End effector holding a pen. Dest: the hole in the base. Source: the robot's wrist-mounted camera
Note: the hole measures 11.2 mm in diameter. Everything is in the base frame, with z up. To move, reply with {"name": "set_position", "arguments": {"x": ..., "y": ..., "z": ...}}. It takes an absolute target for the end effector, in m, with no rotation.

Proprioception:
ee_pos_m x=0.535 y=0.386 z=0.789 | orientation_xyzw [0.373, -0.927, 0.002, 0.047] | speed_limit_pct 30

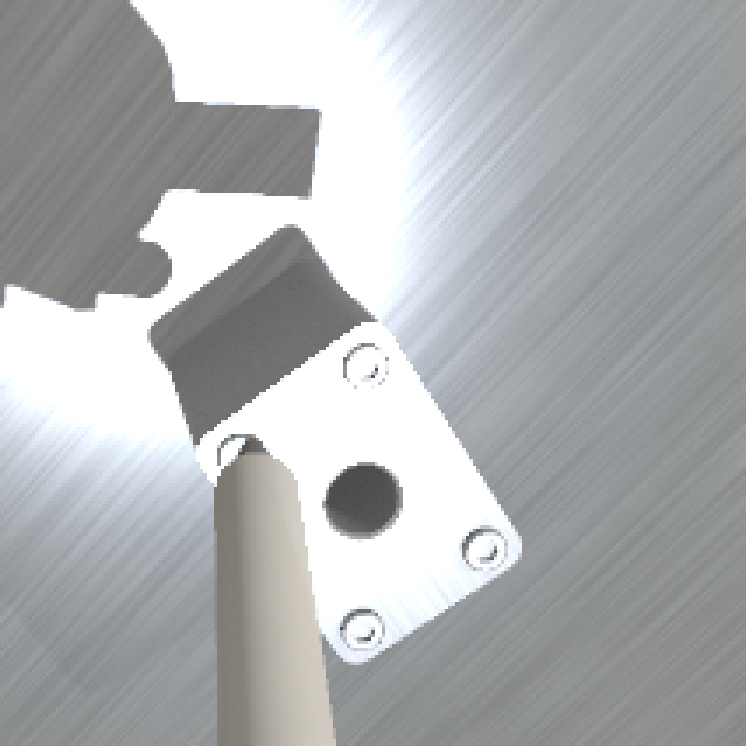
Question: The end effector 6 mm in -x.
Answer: {"name": "set_position", "arguments": {"x": 0.529, "y": 0.386, "z": 0.789}}
